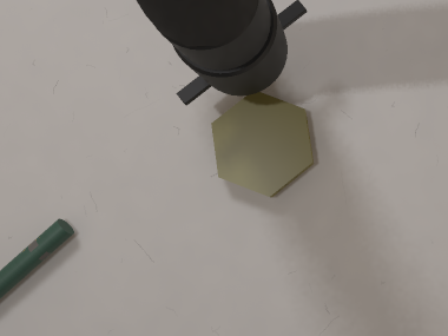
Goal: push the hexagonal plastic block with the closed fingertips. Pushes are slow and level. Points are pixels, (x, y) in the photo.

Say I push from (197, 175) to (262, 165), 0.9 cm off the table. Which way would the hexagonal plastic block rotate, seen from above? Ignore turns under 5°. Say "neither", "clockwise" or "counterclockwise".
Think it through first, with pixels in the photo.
In the photo, it goes mostly right.
The center of mass is at (263, 143).
The push's line passes below the center of mass.
Pushing right, below the center of mass, turns it counterclockwise.
Answer: counterclockwise
